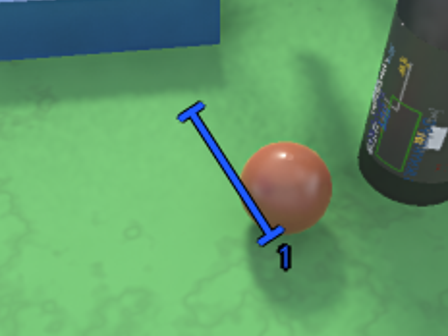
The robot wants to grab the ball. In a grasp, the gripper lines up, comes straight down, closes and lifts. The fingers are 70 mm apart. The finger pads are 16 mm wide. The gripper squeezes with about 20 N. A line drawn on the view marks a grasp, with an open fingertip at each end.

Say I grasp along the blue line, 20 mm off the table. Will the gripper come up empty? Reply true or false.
true
